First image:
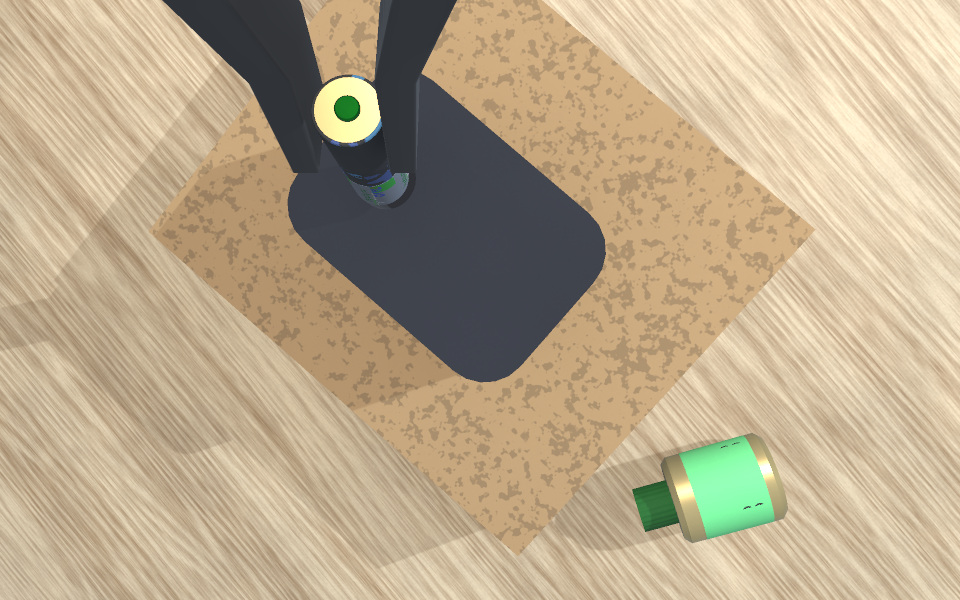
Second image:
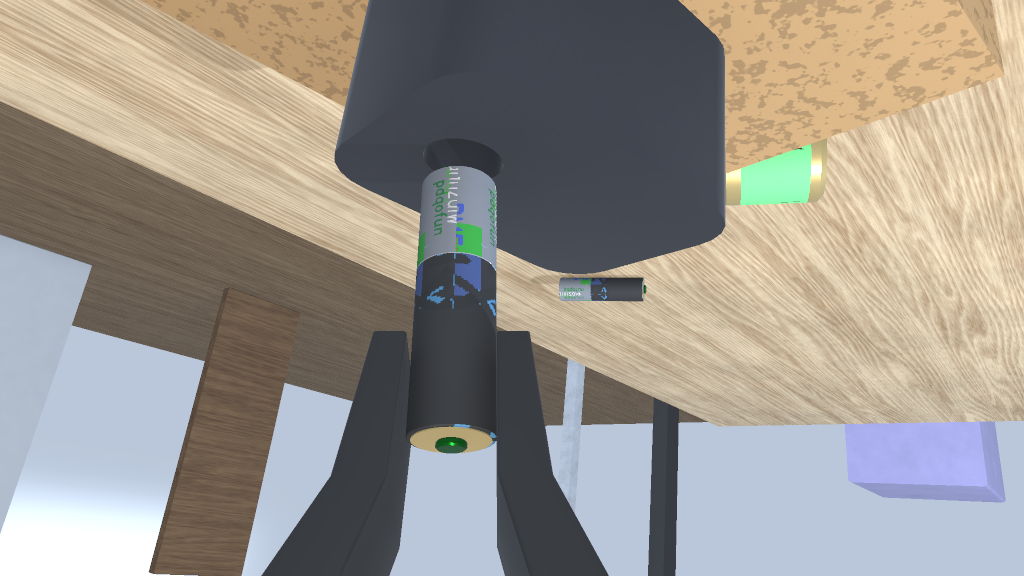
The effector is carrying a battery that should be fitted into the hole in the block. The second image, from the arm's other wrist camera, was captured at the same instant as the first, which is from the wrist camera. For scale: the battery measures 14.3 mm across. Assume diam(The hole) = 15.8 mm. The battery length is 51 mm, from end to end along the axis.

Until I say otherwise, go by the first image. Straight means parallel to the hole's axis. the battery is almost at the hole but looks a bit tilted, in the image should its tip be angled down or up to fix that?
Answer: its tip should be angled up.
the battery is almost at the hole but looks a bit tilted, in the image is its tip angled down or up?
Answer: its tip is angled down.
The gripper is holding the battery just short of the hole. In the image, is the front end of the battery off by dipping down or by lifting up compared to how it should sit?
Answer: down
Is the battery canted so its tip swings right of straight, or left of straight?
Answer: Left
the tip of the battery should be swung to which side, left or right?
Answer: right
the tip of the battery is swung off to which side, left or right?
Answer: left
